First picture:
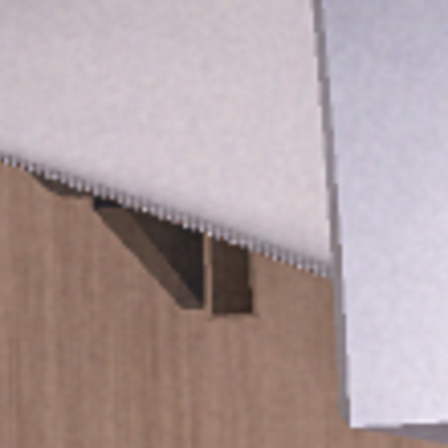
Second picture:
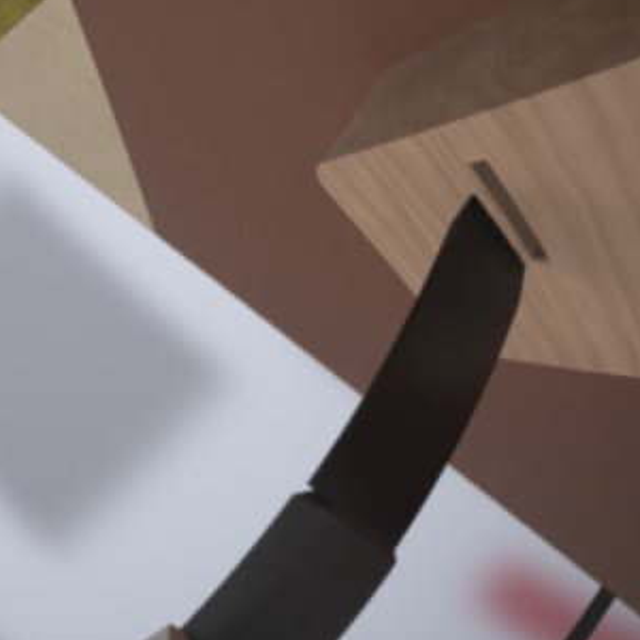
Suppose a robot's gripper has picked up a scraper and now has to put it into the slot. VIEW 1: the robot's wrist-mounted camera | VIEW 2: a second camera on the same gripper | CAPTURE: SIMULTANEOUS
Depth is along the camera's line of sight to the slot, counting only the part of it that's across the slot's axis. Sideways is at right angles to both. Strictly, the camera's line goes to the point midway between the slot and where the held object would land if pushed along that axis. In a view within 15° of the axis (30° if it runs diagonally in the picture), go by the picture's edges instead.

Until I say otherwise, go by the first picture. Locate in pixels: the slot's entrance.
[226, 198]
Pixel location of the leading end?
[196, 213]
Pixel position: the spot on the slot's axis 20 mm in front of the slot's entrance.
[182, 149]
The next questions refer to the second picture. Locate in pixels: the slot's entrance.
[510, 215]
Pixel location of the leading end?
[500, 231]
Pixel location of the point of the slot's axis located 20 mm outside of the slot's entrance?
[465, 301]
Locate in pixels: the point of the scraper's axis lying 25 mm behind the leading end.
[454, 343]
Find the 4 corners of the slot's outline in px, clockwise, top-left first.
[467, 166], [485, 162], [547, 260], [530, 261]
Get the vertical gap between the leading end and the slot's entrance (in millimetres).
2.0
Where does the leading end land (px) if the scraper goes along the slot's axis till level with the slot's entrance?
[503, 223]
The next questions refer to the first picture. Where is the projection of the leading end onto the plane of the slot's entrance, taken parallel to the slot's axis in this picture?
[201, 217]
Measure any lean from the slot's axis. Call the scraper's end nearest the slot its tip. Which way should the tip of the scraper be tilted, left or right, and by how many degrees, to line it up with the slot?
Right, 7 degrees
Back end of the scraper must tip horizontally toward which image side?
Left
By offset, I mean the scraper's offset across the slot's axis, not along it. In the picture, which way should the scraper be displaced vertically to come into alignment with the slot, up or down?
Up
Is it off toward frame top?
No
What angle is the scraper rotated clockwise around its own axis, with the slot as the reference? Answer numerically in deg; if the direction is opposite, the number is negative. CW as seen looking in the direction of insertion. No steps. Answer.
0
